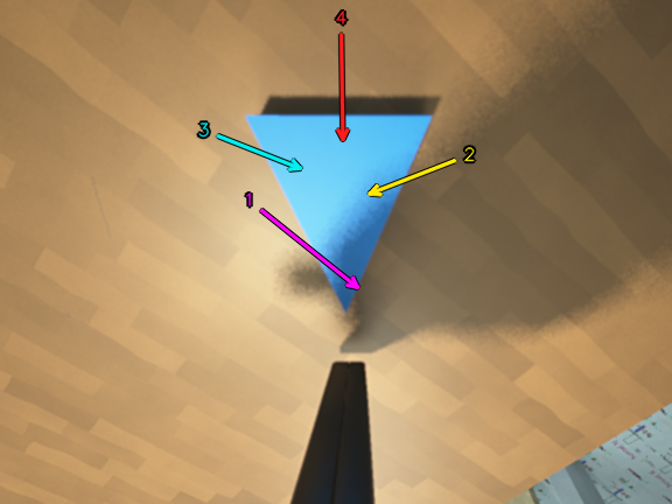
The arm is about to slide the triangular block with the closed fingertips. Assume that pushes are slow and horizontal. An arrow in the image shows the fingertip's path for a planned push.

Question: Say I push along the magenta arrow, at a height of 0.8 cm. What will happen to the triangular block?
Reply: It slides, and turns counterclockwise by about 15° (seen from above).
